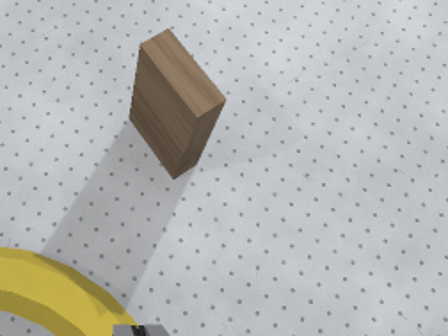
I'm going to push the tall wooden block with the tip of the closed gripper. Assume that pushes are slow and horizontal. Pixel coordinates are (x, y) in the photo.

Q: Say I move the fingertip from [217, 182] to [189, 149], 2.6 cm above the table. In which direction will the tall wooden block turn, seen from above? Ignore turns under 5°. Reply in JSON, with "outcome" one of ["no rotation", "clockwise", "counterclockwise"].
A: {"outcome": "no rotation"}
